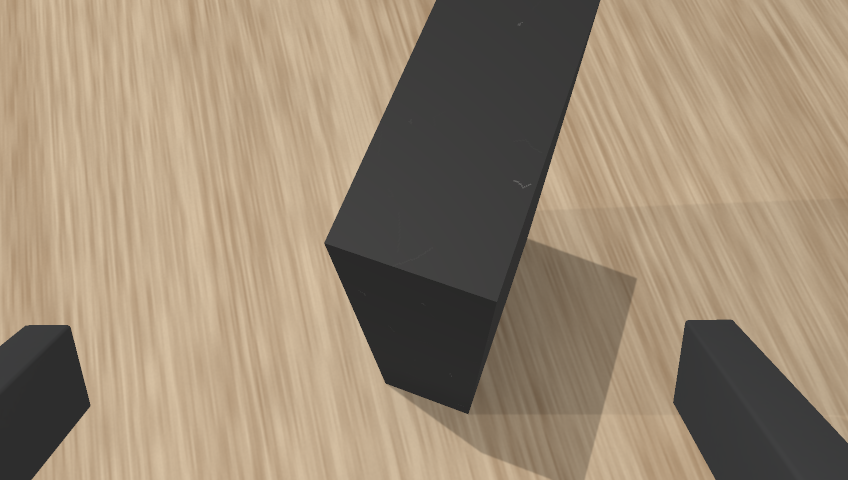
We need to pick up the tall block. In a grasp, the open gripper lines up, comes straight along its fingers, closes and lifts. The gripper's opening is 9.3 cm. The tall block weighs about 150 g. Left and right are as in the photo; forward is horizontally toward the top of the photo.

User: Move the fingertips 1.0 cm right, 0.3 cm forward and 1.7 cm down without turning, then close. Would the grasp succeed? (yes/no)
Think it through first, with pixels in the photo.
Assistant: Open fingertips: (185, 370) and (699, 367)
Their height above the table: 7.5 cm
Way in: clear.
The fingers overlap it by 0.4 cm from their tips.
They only catch its edge, so the first finger pushes it aside.
Answer: no

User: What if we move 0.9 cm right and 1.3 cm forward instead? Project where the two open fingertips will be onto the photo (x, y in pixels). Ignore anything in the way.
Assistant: (148, 287) and (720, 282)
